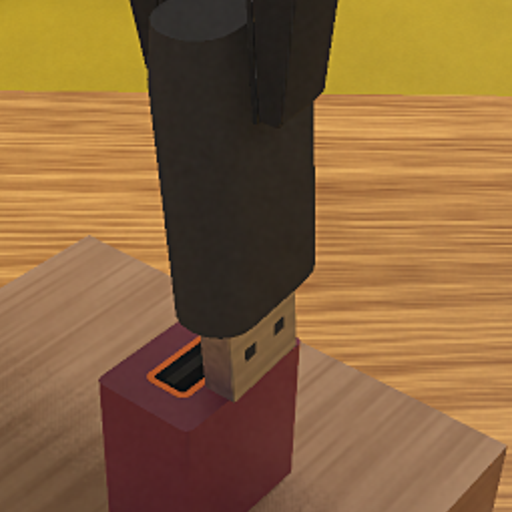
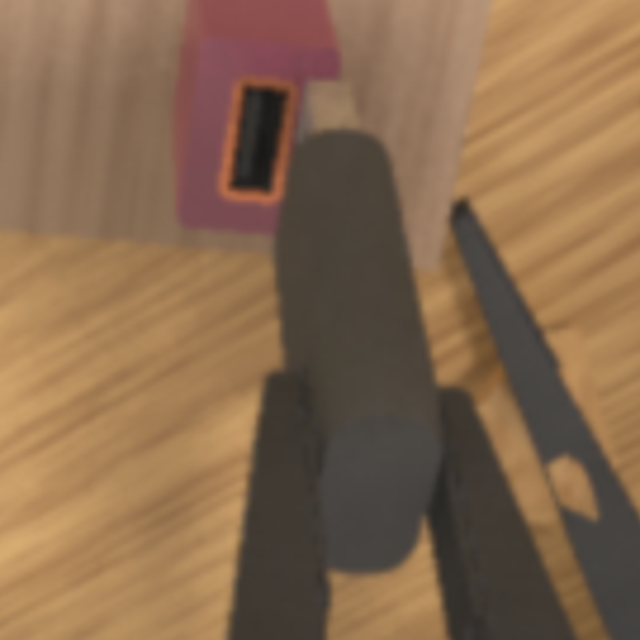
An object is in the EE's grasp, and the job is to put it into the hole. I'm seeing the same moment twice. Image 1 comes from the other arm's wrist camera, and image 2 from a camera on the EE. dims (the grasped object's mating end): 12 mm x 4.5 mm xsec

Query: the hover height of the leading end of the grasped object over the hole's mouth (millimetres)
0.8

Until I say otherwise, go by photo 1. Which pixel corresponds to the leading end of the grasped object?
(251, 366)

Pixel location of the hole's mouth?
(201, 359)

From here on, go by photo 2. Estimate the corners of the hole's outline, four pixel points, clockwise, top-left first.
(243, 83), (289, 88), (272, 195), (227, 191)

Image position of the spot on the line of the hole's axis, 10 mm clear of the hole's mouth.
(265, 192)

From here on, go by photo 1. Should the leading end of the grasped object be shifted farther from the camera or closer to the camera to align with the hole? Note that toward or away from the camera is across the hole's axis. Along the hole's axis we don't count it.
Farther

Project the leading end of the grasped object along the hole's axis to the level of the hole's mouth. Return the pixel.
(251, 371)

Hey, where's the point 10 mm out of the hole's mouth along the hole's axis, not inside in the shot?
(201, 292)

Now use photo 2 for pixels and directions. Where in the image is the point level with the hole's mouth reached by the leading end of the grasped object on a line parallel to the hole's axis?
(318, 126)

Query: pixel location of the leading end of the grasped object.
(319, 130)

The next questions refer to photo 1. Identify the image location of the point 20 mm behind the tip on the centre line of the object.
(243, 231)

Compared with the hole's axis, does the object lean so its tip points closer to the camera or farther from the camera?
Farther

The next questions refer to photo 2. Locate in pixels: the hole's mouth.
(258, 140)

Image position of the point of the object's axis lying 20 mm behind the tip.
(338, 263)

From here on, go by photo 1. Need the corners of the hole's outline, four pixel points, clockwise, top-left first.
(152, 377), (219, 327), (249, 343), (183, 394)

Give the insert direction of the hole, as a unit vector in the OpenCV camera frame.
[-0.04, 0.76, 0.65]

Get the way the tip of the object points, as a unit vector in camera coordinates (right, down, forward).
[0.03, 0.70, 0.71]

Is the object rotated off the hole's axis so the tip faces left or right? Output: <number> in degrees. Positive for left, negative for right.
-4

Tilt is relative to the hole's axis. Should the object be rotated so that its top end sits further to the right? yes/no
yes
